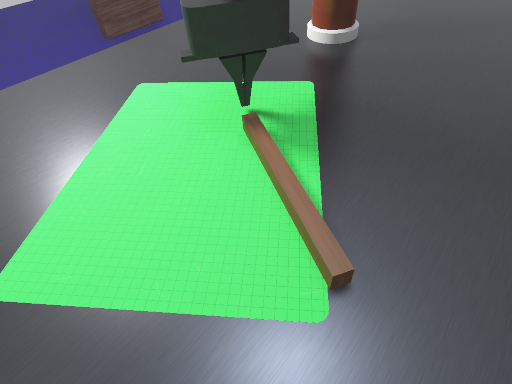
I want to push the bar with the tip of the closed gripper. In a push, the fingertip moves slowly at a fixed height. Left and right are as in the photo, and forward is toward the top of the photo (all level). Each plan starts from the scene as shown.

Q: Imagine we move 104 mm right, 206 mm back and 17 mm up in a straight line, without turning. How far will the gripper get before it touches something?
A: About 40 mm

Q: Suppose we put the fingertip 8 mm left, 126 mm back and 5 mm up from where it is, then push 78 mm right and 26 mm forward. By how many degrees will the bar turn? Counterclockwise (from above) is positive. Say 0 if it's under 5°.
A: -28

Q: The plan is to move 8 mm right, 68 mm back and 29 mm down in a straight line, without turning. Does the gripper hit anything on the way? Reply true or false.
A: true

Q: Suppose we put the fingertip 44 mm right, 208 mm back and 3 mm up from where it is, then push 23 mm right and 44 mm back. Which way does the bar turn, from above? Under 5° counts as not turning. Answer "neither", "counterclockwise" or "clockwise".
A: neither

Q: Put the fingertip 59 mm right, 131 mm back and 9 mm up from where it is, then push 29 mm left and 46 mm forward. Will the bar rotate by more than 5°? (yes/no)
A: no

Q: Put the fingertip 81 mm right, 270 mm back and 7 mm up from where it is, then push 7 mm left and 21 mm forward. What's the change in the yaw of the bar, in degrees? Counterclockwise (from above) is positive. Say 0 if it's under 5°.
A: 0

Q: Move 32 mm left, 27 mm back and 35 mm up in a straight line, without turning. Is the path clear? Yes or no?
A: Yes

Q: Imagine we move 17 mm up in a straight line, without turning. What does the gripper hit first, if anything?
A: Nothing

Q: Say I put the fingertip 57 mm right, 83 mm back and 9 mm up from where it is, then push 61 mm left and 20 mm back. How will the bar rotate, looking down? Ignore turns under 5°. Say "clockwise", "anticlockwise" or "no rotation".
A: anticlockwise

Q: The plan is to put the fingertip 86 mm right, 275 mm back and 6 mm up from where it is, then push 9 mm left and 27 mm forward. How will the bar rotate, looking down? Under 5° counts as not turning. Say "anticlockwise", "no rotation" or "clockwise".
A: no rotation

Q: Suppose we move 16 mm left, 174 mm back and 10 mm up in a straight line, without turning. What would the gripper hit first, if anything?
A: The bar
